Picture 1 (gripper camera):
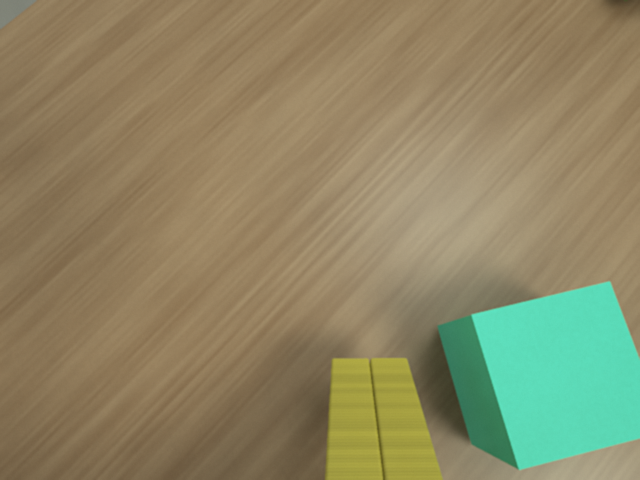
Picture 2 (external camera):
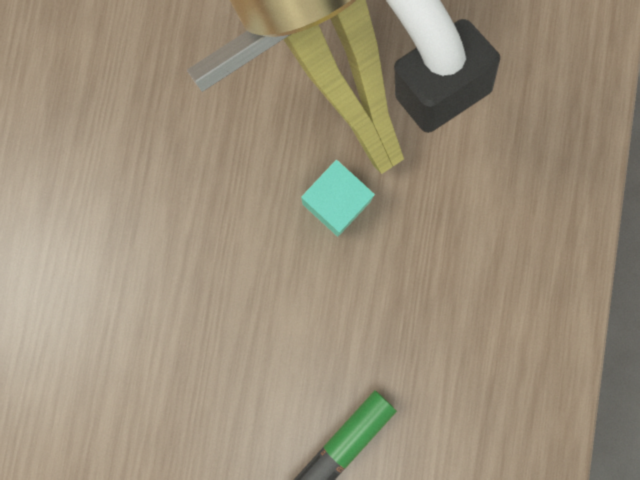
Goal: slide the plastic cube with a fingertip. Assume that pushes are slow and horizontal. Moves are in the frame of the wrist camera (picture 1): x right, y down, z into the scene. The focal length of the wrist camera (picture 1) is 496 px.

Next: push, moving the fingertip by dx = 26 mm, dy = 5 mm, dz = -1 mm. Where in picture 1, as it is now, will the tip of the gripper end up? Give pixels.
[501, 403]

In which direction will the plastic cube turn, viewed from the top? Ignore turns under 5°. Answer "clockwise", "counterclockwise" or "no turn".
counterclockwise

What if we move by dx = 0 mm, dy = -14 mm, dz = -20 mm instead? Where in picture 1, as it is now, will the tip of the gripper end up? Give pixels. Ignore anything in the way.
[380, 323]

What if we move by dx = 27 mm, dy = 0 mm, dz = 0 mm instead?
[505, 376]

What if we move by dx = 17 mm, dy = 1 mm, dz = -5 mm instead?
[459, 391]
